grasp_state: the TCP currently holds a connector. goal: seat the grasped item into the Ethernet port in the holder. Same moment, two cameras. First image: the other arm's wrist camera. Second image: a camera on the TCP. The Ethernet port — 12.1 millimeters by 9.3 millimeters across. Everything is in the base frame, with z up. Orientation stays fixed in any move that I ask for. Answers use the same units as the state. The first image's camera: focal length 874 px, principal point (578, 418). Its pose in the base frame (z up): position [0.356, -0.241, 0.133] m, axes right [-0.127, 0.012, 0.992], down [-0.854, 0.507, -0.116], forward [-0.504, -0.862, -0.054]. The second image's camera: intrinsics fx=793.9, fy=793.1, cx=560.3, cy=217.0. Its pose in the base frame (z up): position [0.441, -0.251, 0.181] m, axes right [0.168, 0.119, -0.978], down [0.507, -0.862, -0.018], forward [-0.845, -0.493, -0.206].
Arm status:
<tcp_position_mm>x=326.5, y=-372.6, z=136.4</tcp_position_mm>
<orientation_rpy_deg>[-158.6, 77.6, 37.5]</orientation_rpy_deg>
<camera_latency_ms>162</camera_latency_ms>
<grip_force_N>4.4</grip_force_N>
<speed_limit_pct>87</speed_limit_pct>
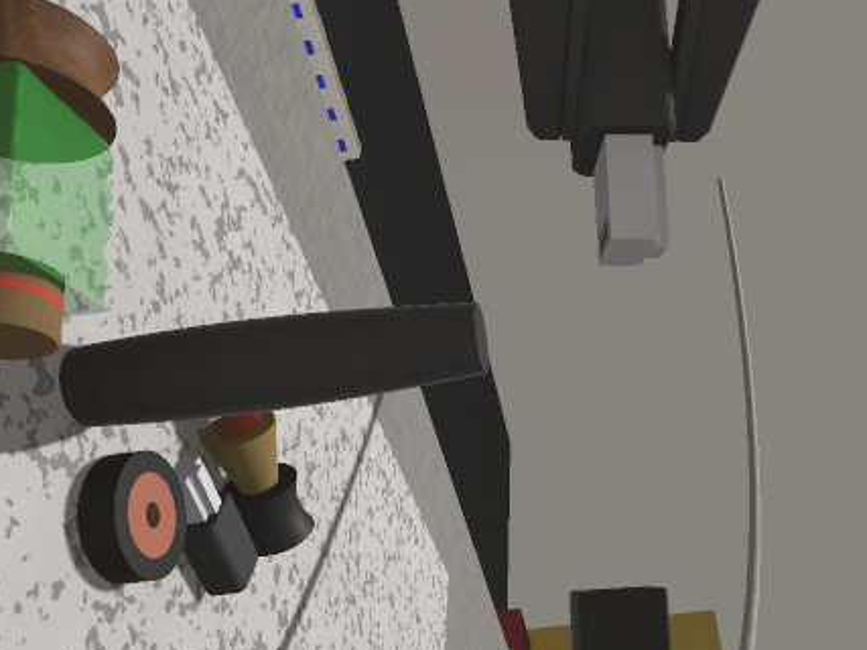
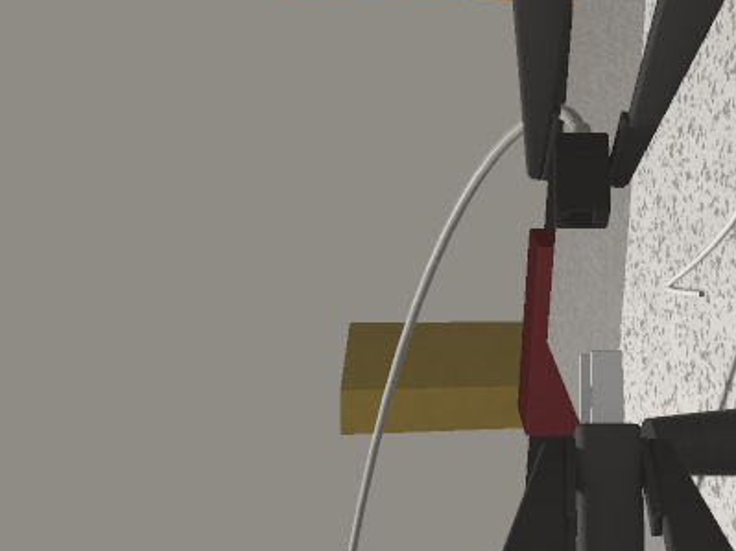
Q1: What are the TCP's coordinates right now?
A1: x=326.5, y=-372.6, z=136.4

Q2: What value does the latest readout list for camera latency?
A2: 162 ms
